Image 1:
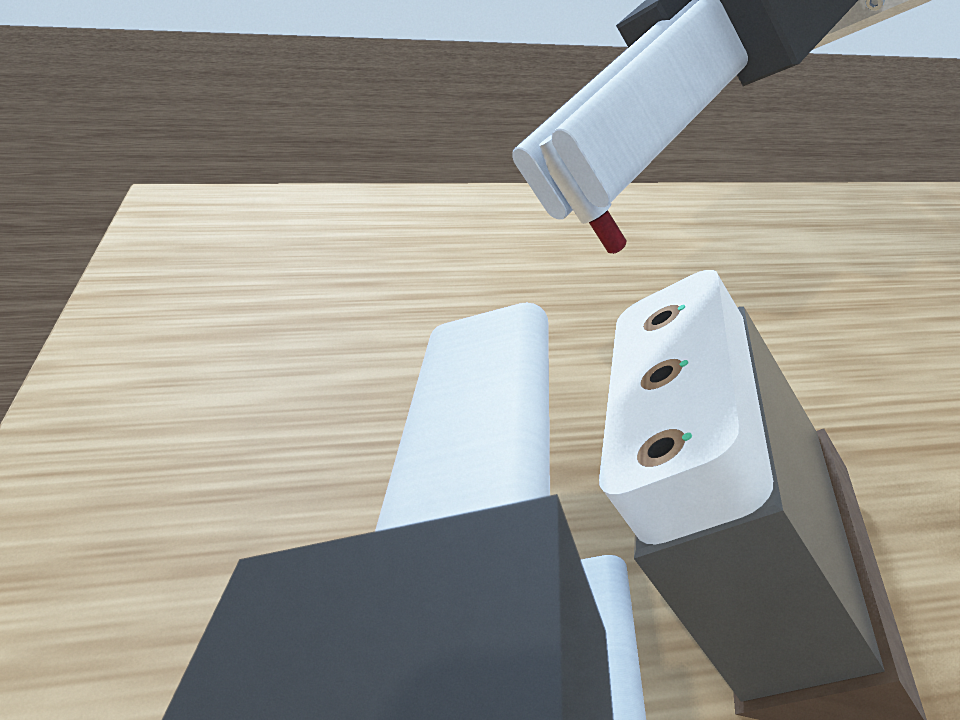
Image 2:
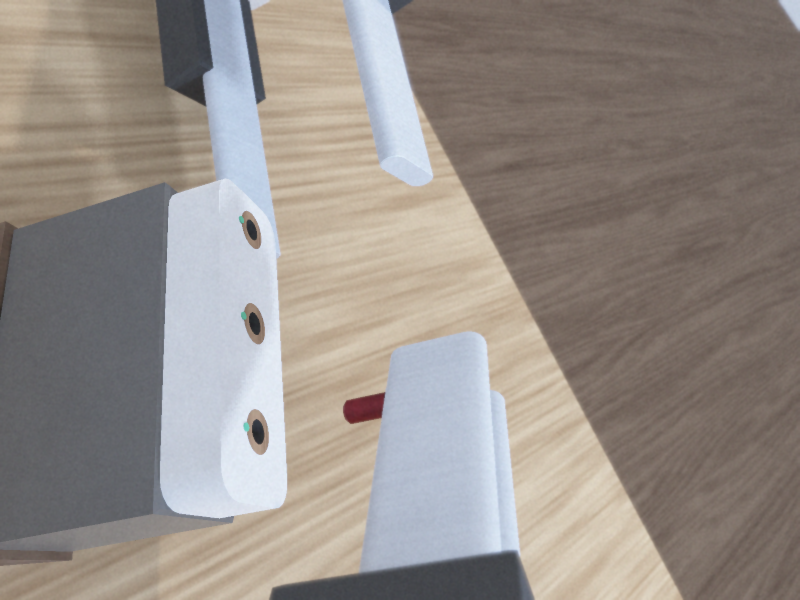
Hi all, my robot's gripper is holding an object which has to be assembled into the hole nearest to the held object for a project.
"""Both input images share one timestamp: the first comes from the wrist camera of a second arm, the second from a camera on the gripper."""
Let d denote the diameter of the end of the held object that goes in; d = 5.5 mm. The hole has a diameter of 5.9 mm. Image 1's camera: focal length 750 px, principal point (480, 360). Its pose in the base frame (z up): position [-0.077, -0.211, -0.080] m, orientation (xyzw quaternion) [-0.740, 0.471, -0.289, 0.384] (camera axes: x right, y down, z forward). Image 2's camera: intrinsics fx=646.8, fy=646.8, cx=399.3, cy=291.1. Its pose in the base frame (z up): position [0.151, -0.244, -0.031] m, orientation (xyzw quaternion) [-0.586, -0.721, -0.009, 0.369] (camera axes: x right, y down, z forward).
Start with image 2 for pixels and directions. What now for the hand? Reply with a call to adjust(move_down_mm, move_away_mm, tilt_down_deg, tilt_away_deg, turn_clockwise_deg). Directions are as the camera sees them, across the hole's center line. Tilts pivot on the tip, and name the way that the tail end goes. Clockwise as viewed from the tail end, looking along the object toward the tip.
adjust(0.1, 0.1, 0, 0, 0)
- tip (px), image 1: (618, 249)
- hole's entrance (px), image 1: (661, 317)
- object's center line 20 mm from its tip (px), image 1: (576, 182)
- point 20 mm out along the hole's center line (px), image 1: (622, 256)
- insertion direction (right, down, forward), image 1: [0.57, 0.75, 0.33]
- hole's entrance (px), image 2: (258, 431)
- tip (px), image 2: (346, 412)
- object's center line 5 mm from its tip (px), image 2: (366, 408)
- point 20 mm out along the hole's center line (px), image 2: (337, 415)
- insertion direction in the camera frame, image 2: [-0.95, 0.24, 0.22]
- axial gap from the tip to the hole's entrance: 22 mm
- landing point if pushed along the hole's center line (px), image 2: (257, 431)
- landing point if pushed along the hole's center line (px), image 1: (662, 317)
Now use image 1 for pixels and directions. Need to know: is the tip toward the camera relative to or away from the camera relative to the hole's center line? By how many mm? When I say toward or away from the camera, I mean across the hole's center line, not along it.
0 mm
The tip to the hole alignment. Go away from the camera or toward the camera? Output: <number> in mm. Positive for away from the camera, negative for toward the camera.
0
